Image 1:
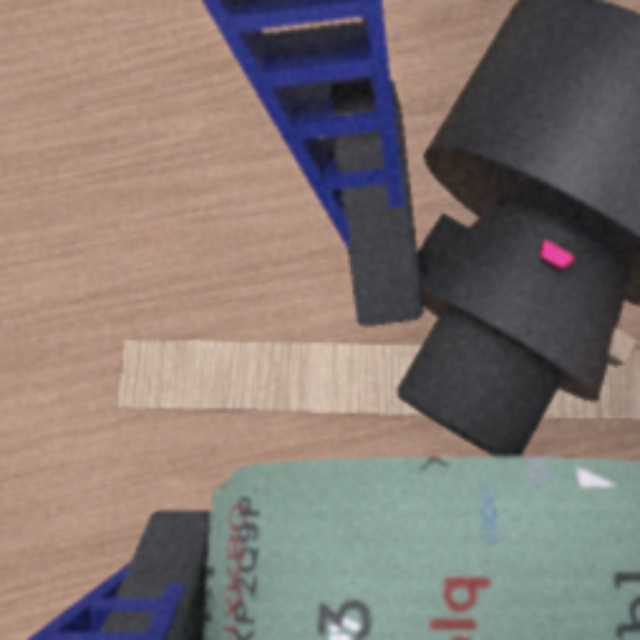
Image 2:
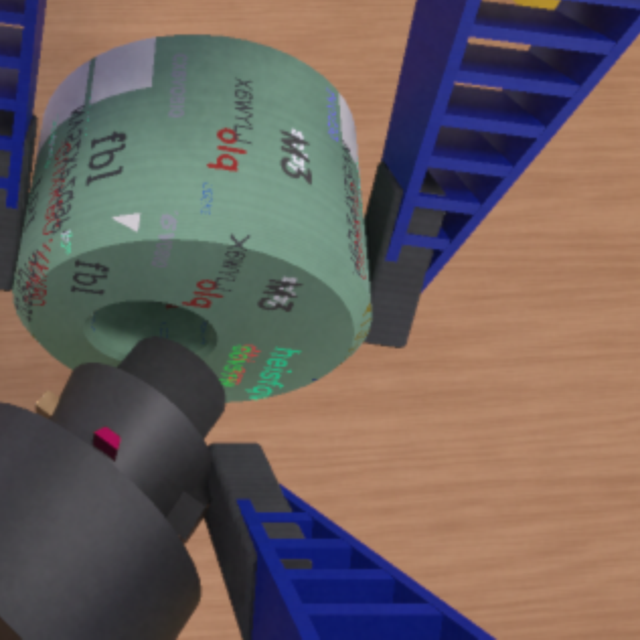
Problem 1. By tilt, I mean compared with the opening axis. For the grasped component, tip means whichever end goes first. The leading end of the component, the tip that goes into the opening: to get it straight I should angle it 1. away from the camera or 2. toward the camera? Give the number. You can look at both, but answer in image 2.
2

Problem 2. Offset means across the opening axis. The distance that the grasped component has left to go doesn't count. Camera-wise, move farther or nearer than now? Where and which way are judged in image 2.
Nearer

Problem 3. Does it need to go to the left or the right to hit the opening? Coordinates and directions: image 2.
left

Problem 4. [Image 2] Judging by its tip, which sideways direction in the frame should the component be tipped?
Left

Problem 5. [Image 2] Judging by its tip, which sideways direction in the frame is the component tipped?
Right
